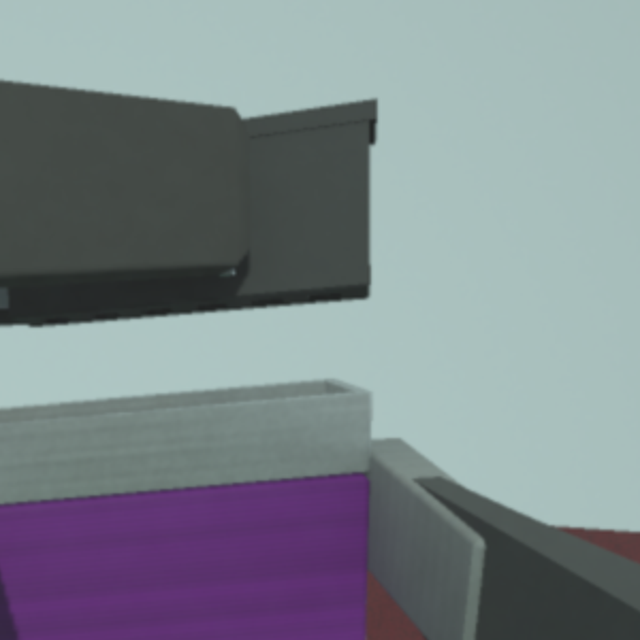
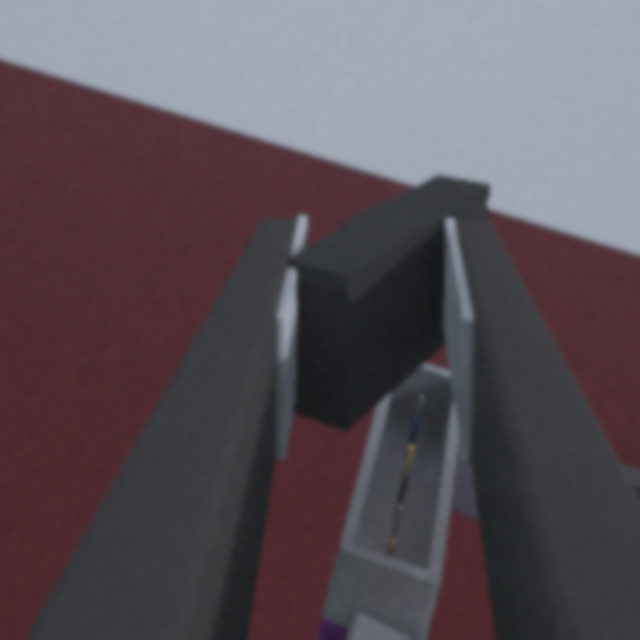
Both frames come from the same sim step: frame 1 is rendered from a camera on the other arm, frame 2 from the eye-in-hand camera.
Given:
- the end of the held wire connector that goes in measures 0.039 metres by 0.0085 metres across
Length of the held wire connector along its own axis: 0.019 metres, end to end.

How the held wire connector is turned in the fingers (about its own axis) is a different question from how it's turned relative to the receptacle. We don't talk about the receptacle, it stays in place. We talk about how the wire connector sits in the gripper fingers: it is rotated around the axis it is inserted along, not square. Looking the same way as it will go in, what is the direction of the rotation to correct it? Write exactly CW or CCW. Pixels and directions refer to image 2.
CCW
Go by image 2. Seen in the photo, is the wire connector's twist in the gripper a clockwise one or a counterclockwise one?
It's a clockwise twist.
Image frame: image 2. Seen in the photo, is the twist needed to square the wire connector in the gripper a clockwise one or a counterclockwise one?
It's a counterclockwise twist.
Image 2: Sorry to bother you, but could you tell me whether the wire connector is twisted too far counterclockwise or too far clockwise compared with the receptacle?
Clockwise
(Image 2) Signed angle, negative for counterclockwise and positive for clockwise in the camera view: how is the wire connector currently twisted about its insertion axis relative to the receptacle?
22°
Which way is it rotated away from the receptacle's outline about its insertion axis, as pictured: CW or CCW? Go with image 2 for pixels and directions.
CW
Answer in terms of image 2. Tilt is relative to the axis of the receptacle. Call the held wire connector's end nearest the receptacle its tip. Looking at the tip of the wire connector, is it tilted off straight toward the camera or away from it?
Toward
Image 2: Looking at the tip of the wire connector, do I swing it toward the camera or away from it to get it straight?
Away
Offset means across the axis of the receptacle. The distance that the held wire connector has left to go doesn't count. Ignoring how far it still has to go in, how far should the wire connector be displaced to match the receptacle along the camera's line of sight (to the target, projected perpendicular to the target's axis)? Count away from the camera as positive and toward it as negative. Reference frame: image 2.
-3.5 mm
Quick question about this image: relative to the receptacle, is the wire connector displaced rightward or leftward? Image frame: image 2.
It's displaced leftward.
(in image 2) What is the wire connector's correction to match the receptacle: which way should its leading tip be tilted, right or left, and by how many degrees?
Left, 14 degrees
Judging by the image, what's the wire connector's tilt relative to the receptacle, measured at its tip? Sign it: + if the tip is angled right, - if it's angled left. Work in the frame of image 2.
14°
